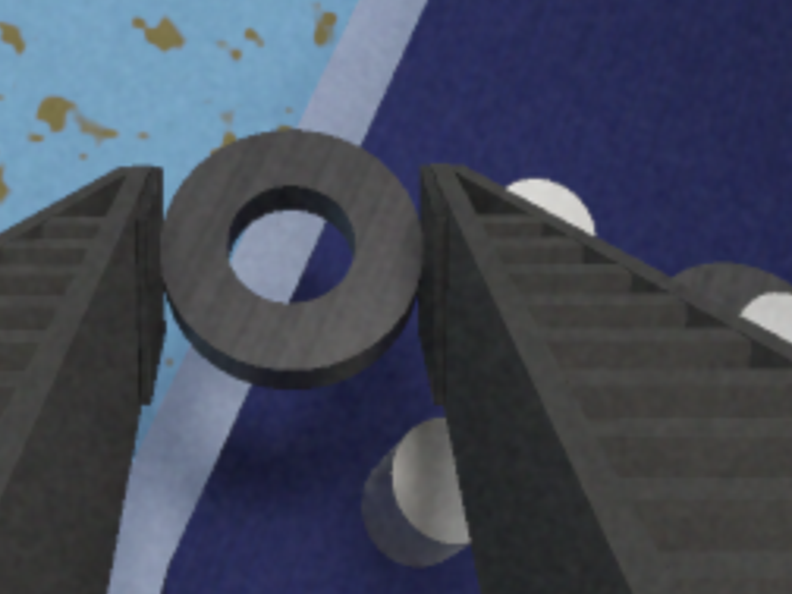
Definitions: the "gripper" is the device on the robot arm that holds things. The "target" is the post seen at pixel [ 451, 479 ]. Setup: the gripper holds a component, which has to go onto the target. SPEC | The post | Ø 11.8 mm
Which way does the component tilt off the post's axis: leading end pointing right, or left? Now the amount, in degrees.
Right, 8 degrees

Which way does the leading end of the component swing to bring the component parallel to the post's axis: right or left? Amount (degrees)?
Left, 8 degrees

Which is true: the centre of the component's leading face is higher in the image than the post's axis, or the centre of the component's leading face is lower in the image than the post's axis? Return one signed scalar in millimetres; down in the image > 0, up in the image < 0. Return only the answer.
-19

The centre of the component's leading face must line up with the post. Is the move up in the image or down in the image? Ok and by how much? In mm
Down, 19 mm

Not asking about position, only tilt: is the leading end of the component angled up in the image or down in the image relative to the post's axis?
Down
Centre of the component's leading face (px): [291, 266]
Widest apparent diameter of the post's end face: 129 px
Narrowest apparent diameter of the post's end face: 114 px
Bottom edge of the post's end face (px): [455, 543]
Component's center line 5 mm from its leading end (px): [291, 244]
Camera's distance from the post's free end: 14.8 cm
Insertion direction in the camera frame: [-0.12, 0.51, 0.85]
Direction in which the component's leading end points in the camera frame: [0.01, 0.62, 0.78]
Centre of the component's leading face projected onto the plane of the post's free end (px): [286, 278]
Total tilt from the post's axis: 11 degrees
